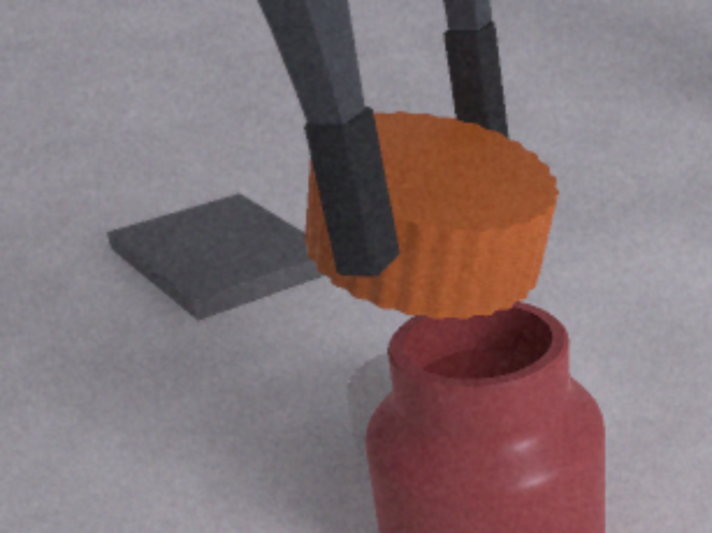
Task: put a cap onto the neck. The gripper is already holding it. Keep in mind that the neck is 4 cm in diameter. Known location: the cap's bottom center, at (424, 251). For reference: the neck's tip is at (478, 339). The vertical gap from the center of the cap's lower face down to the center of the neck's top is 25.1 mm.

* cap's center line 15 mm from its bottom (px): (435, 184)
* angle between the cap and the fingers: 18°
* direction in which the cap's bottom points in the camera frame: [-0.21, 0.77, 0.61]
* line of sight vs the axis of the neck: 60°
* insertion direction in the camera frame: [0.02, 0.83, 0.56]
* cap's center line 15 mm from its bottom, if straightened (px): (417, 180)
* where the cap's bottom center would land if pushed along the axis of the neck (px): (436, 358)
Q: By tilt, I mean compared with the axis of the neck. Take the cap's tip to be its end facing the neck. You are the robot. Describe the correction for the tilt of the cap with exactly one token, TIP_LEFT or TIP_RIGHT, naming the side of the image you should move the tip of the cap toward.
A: TIP_RIGHT
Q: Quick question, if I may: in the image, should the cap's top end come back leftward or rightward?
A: It should come back 13° leftward.
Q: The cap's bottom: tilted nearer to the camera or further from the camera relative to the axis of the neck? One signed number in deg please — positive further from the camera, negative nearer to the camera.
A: 6
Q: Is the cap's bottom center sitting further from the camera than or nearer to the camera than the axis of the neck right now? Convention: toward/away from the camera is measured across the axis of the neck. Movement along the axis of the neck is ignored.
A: nearer
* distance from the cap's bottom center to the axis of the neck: 11.5 mm
